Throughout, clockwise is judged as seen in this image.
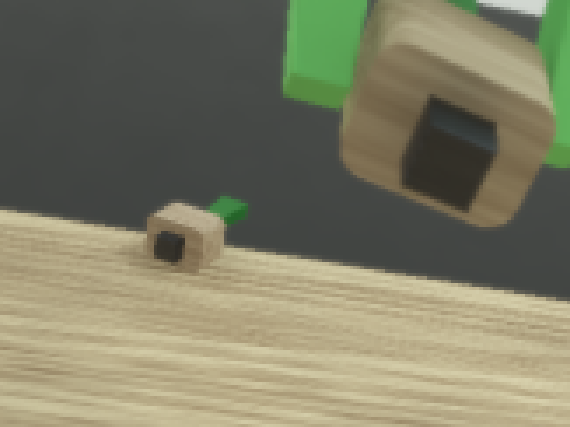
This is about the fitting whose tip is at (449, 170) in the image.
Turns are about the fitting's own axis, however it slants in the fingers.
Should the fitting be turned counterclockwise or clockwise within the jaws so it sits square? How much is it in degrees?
counterclockwise, 8 degrees
